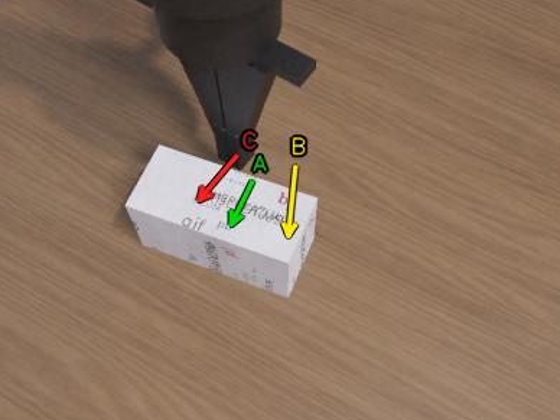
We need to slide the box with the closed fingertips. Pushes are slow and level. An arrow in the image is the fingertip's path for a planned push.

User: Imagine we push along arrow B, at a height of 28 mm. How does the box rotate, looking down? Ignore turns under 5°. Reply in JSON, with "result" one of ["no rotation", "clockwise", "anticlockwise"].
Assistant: {"result": "clockwise"}
